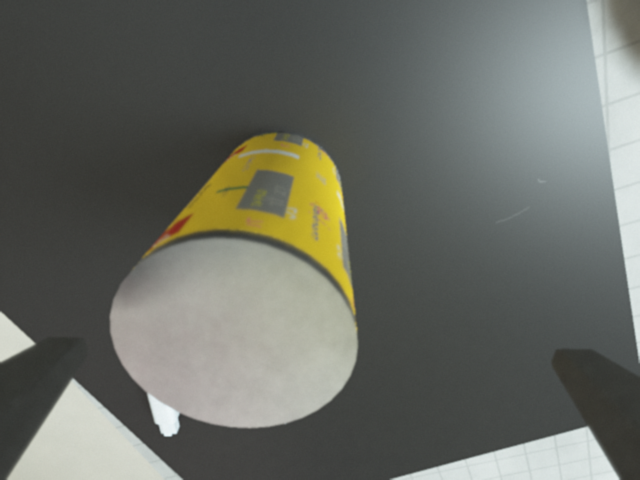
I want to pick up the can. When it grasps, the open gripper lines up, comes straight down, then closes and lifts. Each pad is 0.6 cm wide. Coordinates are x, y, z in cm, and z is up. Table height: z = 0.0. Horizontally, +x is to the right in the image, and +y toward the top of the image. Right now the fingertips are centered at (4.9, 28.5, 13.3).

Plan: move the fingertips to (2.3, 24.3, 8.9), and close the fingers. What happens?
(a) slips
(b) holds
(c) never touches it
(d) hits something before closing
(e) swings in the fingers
a

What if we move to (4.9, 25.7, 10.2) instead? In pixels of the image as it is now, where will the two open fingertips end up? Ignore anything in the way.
(161, 342) and (480, 349)

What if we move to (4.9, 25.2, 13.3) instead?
(124, 438) and (521, 448)

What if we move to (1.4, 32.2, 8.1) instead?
(36, 134) and (383, 141)

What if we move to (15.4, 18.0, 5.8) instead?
(418, 397) and (621, 402)

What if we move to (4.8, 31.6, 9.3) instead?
(132, 166) and (508, 173)

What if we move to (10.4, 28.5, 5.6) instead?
(326, 214) and (590, 219)

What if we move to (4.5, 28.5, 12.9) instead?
(84, 331) and (529, 341)
